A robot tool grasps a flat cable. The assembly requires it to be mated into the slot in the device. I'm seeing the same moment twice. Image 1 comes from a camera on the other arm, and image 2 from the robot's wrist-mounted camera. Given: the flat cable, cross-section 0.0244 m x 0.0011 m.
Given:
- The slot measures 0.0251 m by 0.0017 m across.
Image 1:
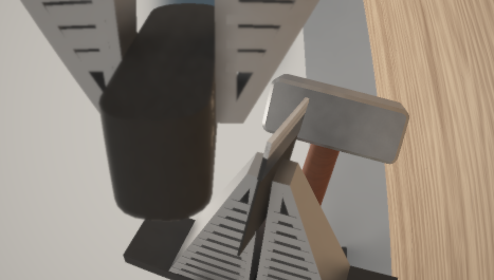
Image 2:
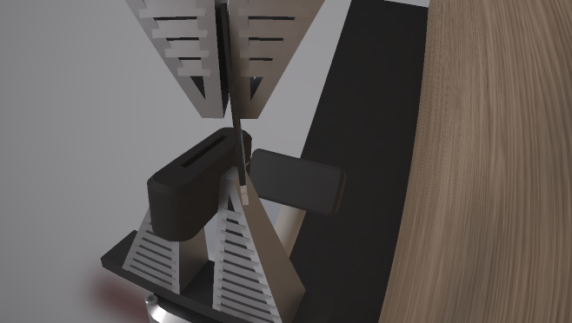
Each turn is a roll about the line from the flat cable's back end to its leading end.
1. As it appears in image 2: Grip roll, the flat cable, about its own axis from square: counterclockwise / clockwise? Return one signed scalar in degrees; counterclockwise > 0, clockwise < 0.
7
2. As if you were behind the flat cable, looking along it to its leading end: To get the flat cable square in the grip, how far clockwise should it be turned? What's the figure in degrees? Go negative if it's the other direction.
7
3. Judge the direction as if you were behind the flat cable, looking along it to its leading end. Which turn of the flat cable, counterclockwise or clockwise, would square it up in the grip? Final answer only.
Clockwise
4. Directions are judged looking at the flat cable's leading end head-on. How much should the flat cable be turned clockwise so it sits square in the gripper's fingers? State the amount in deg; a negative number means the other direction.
-7
